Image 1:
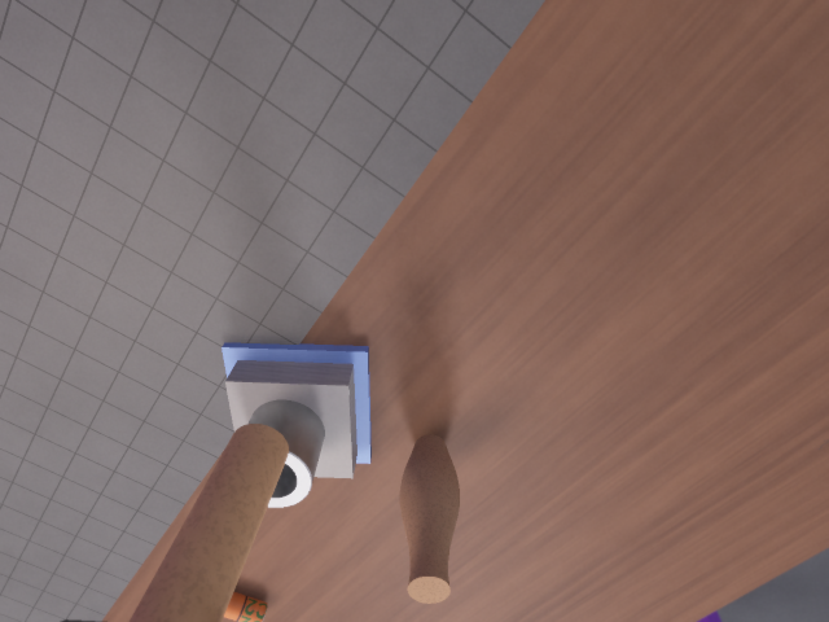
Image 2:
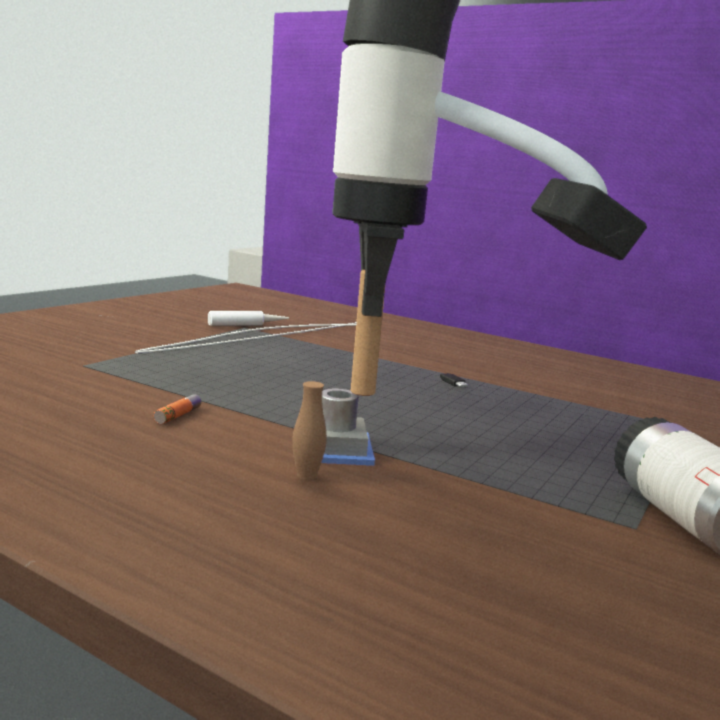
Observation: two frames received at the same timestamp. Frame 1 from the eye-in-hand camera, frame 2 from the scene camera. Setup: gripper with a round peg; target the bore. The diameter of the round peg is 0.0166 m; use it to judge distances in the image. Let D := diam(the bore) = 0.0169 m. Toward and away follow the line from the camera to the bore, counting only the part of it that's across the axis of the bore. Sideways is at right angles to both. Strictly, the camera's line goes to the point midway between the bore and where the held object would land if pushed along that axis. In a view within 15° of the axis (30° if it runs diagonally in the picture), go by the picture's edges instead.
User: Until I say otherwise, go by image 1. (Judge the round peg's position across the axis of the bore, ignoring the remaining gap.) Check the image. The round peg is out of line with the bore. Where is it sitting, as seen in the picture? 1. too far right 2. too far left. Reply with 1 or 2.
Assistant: 2
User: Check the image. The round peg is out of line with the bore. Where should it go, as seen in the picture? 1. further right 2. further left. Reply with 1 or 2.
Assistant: 1
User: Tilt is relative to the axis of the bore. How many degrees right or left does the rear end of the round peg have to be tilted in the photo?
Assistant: 2° right.
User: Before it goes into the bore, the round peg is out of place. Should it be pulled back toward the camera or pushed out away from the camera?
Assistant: Pushed out
